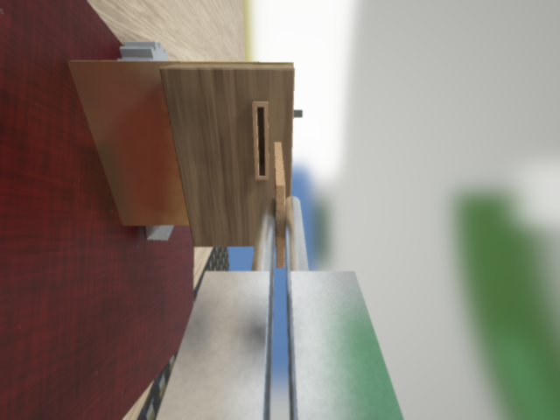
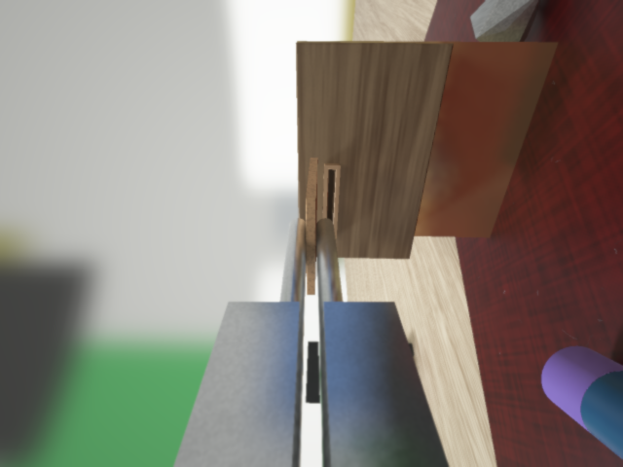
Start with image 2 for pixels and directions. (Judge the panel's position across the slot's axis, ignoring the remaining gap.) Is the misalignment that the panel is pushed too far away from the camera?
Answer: No
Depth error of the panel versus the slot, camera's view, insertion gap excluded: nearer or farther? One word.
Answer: nearer
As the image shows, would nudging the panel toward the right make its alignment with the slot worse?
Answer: No
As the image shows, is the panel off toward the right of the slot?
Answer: No
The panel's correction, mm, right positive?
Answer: 8 mm
